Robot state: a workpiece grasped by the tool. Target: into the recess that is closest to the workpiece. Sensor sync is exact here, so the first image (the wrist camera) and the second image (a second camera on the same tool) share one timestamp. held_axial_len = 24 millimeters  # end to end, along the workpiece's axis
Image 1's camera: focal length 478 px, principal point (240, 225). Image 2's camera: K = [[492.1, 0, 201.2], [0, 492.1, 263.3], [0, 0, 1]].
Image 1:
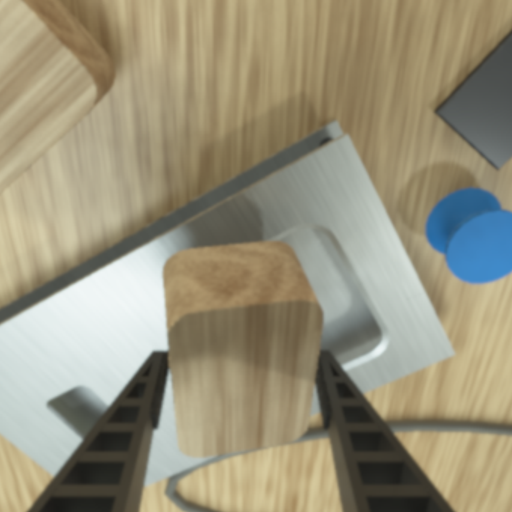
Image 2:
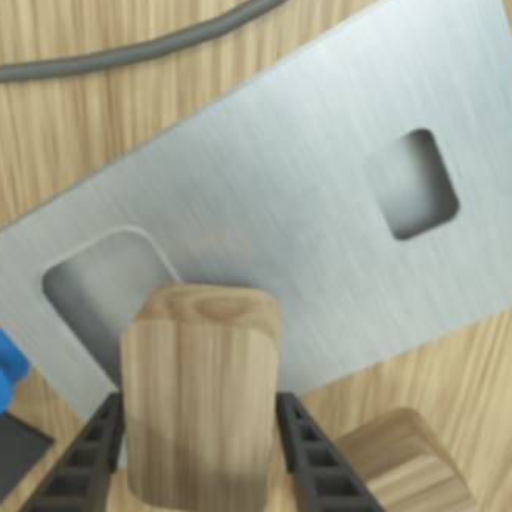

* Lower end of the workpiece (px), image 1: (230, 321)
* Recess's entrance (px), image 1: (304, 313)
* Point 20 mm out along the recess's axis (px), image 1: (315, 357)
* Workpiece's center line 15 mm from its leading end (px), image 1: (240, 361)
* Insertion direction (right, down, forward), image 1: [-0.04, -0.47, 0.88]
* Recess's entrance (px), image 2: (134, 326)
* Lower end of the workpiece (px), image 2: (212, 374)
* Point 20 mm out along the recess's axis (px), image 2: (121, 365)
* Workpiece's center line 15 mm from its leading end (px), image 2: (202, 405)
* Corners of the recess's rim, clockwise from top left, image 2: (28, 280), (134, 221), (232, 368), (133, 412)
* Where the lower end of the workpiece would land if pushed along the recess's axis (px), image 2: (212, 349)
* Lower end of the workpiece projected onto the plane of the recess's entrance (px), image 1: (229, 295)
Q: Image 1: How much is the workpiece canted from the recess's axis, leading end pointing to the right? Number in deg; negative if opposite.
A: -7
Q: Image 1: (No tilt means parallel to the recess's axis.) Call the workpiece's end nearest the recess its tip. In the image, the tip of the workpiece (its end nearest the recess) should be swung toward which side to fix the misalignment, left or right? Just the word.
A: right
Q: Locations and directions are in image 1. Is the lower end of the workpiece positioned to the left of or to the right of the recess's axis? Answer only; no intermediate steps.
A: Left
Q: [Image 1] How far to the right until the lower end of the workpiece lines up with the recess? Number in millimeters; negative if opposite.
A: +23
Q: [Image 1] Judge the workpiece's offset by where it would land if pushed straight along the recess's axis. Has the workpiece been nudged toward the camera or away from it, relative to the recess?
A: Toward it
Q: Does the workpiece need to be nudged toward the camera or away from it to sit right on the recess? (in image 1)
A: Away from it
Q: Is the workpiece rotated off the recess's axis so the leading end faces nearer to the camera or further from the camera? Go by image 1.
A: Nearer
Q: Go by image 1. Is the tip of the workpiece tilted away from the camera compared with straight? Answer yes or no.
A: no
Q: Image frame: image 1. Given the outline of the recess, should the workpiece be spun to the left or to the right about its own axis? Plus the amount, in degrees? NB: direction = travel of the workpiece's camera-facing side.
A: Left, 30°
